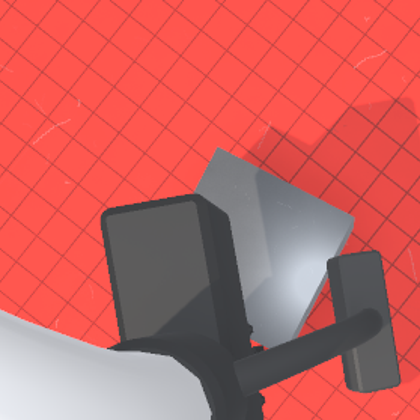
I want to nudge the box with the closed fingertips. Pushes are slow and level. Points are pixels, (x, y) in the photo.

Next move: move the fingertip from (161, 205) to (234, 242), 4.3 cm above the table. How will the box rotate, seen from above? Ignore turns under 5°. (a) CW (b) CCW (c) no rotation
c
